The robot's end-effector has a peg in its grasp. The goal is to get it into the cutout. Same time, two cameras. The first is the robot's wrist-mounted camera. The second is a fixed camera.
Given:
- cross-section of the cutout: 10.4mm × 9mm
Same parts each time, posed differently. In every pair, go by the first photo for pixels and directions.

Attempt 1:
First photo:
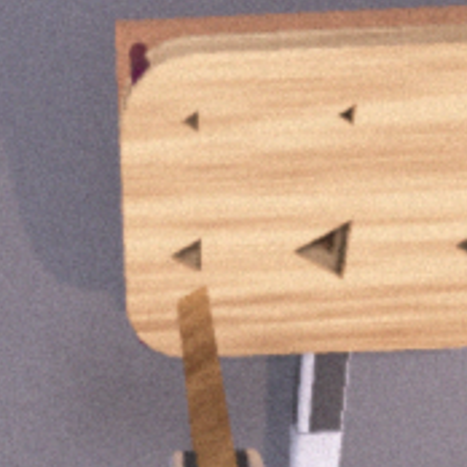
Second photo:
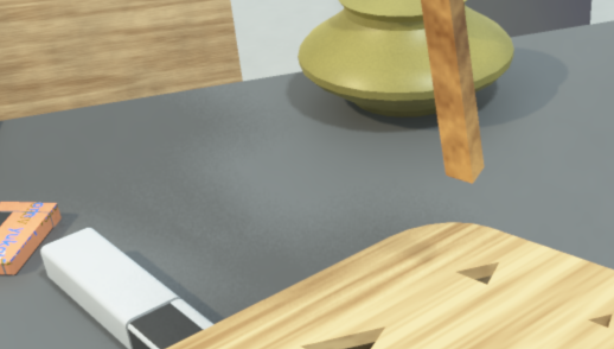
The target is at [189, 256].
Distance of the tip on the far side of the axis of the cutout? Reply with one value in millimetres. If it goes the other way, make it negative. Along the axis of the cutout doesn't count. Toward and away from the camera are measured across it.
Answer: 0.0

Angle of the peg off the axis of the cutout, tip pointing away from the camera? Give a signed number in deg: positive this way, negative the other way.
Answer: 0

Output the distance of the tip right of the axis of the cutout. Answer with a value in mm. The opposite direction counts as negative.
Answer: 0.0

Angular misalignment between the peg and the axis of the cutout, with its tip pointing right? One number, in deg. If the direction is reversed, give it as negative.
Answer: 0

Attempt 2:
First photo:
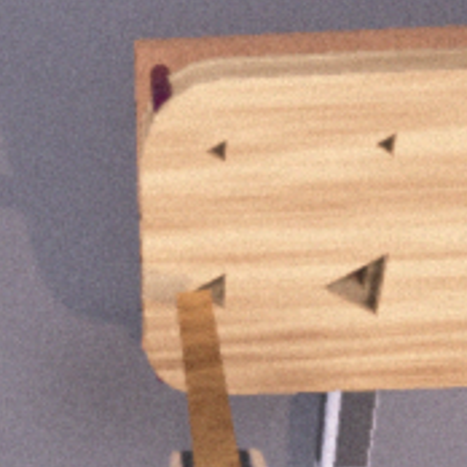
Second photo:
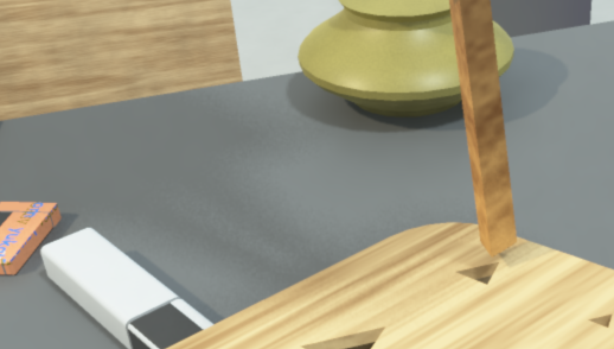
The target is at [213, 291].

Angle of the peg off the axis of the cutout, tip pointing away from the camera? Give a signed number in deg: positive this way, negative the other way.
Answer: 0

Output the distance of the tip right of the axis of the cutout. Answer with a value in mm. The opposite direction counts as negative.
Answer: -5.3

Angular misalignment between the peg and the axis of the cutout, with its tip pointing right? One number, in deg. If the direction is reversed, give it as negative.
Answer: 0

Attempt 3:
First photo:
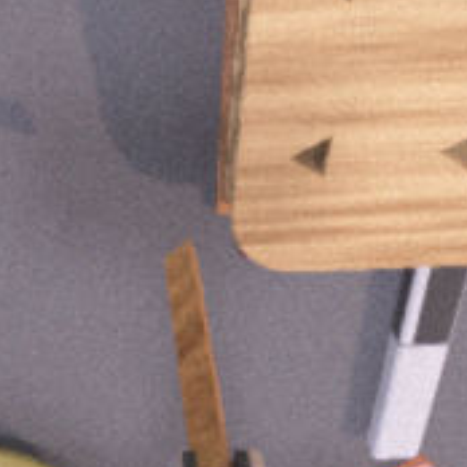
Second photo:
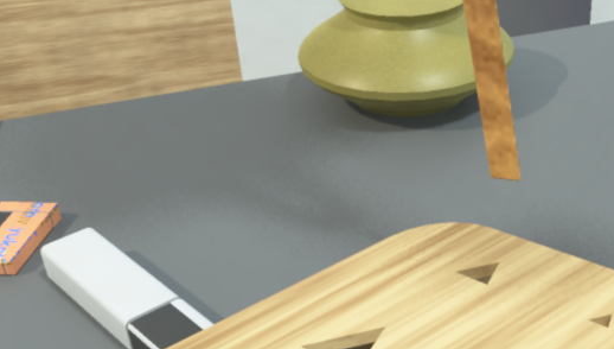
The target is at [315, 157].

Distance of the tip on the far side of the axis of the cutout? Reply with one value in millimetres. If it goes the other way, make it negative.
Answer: 11.2

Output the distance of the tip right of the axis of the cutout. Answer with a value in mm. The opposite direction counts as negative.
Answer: -32.8

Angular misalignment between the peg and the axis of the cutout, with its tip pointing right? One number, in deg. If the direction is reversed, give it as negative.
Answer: -3

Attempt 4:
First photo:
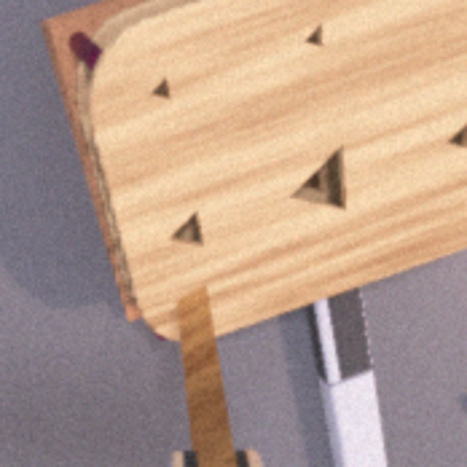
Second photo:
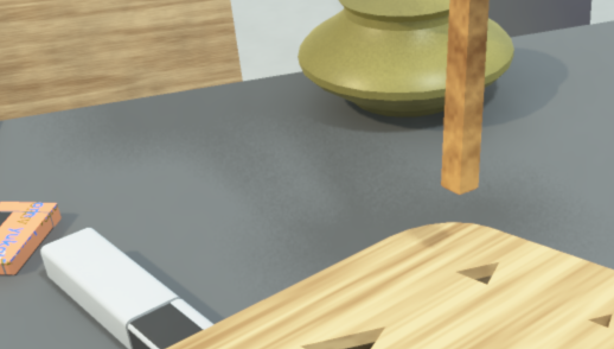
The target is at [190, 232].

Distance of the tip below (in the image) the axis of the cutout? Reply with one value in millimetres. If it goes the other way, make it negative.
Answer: 10.9

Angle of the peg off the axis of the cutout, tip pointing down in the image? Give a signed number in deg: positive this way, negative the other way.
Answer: -4

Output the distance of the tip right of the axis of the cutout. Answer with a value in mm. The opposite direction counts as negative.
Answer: -2.9

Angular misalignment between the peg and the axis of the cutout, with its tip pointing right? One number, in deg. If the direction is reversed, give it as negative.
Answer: 14
